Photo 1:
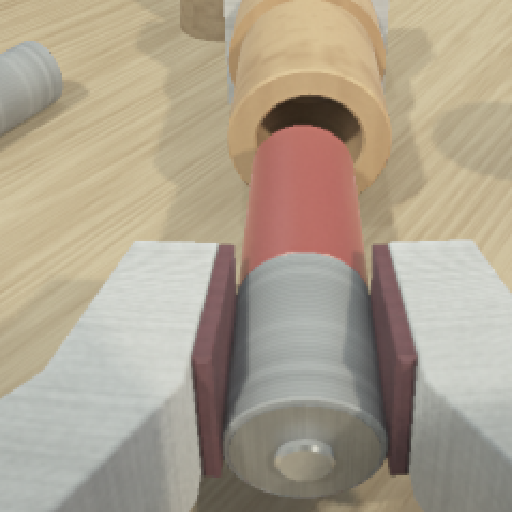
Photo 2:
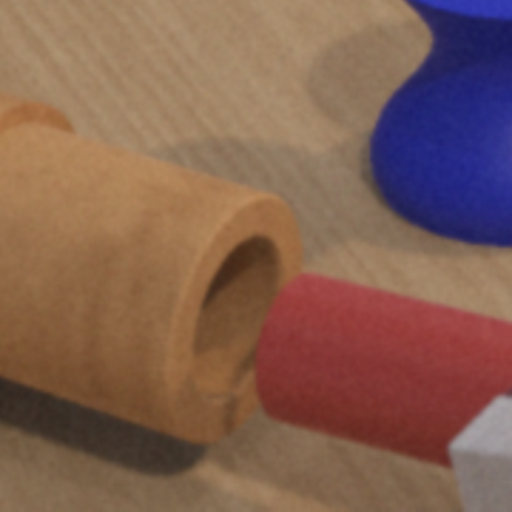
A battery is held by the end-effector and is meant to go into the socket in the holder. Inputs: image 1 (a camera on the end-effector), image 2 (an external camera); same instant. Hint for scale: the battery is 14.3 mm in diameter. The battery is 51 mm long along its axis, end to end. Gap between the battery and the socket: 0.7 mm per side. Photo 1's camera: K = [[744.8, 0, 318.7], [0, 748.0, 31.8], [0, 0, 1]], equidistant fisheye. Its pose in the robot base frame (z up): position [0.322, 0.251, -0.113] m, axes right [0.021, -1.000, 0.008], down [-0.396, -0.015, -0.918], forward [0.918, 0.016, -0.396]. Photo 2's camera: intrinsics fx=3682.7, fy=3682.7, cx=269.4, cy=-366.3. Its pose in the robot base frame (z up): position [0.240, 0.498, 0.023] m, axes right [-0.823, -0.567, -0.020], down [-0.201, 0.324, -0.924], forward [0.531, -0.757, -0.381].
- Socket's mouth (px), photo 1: [309, 143]
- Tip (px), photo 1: [302, 170]
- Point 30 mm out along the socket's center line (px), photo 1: [314, 281]
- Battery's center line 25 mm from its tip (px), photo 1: [303, 279]
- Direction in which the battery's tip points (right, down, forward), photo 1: [-0.02, -0.33, 0.95]
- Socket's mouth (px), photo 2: [239, 319]
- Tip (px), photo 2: [292, 346]
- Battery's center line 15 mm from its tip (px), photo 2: [429, 381]
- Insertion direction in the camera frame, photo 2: [-0.85, -0.18, 0.49]
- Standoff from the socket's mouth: 6.7 mm
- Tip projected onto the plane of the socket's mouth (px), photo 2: [233, 326]
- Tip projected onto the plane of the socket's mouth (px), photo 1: [302, 144]
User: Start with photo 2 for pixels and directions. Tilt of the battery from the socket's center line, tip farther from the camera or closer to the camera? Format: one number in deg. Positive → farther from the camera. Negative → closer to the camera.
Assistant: +3
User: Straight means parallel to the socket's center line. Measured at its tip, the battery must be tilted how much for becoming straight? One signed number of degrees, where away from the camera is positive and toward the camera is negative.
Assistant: -3°
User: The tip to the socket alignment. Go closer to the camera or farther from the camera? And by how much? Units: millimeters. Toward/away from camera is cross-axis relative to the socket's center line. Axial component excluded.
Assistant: 0.8 mm farther
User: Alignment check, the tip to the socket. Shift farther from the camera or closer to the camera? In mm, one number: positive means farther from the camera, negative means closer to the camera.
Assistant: +0.8
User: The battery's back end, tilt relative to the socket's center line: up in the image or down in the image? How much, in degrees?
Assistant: 3° up
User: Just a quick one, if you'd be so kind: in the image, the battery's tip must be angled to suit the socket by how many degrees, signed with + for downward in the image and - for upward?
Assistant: -3°
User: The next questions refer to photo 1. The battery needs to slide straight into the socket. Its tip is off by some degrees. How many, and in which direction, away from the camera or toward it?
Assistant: 4 degrees, away from the camera.
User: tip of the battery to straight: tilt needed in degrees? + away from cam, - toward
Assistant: -4°
